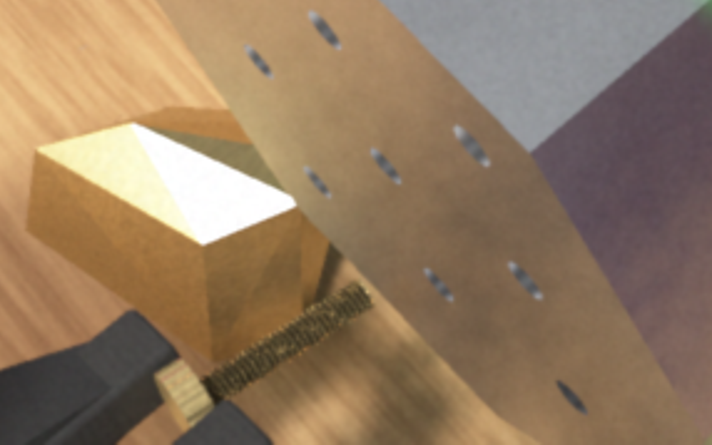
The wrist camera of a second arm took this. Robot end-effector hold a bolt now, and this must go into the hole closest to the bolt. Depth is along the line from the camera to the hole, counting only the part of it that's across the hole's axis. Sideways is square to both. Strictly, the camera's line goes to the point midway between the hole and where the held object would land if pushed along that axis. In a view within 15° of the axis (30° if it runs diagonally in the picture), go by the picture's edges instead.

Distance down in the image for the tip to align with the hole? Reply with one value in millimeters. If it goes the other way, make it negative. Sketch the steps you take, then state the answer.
Tip at (366, 292), hole at (438, 284)
Gap along the axis ≈ 6.8 mm
Pushed straight in, it lands at (414, 250)
Its miss has a component of 41.7 px up in the image
Scale that way ≈ 8.75 px/mm
Offset = 41.7 / 8.75 = 4.8 mm
=> 4.8
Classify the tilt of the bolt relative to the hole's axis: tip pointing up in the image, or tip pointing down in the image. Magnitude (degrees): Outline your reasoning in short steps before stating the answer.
Tip at (366, 292)
20 mm back along its center line: (197, 399)
If it were straight, that would be at (213, 421)
The difference has a component of 27.1 px up in the image
At about 9.33 px/mm, that's 27.1 / 9.33 = 2.9 mm
Its tail end leans asin(2.9 / 20) = 8° that way, so its tip points down in the image
=> down, 8°
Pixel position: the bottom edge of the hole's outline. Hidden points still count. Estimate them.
(453, 301)
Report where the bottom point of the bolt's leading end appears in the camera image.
(375, 307)
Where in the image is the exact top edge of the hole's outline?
(424, 268)
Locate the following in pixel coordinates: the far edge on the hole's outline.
(435, 287)
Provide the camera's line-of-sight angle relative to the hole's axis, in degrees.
78°
